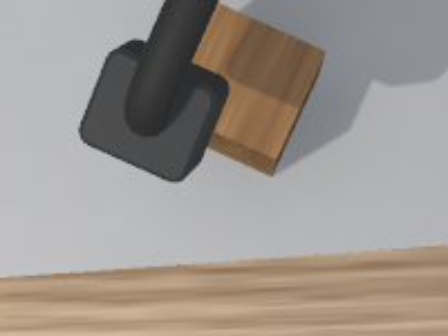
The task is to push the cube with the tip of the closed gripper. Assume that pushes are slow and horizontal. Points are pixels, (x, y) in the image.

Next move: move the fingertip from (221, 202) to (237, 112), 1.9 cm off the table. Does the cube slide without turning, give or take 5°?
Yes.
